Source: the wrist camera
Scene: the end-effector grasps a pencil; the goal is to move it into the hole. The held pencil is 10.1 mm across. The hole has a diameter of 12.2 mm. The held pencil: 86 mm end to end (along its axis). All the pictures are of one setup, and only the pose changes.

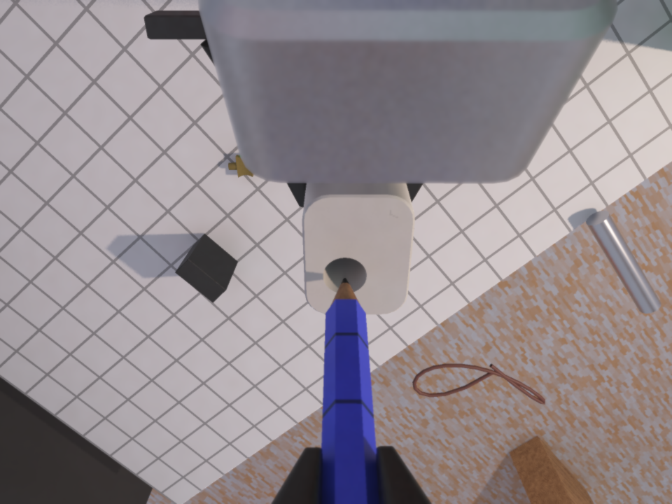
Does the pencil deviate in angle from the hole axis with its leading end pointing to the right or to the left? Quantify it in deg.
0°

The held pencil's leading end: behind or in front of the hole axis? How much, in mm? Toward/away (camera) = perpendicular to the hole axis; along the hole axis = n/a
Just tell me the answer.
0.0 mm

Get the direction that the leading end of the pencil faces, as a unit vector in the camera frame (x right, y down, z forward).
[0.00, -0.53, 0.85]

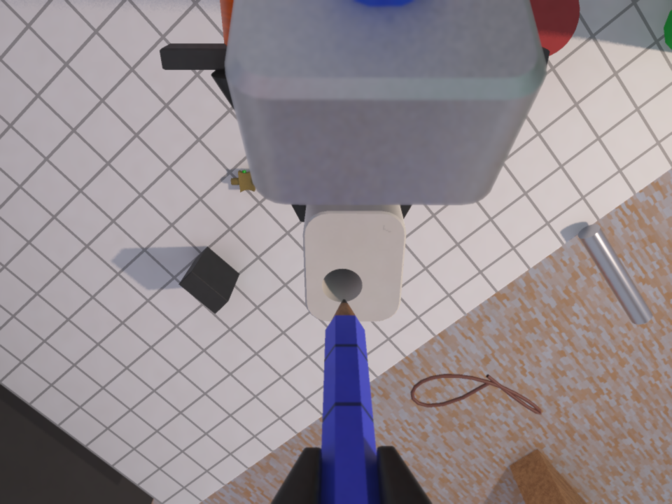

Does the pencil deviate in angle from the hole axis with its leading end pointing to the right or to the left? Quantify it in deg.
0°

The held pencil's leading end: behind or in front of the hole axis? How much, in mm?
1.9 mm in front

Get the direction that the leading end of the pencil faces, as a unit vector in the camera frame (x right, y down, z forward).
[0.00, -0.42, 0.91]

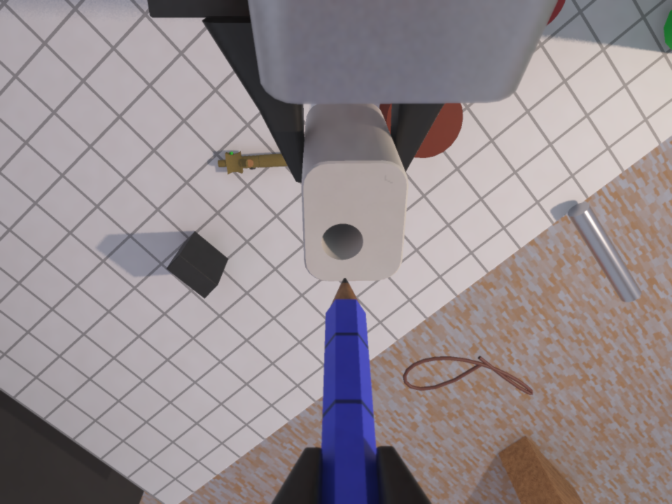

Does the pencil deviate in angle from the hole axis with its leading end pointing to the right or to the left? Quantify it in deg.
2° right

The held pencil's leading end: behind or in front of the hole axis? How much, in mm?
4.9 mm behind

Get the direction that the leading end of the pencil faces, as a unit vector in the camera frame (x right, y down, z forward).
[0.00, -0.53, 0.85]
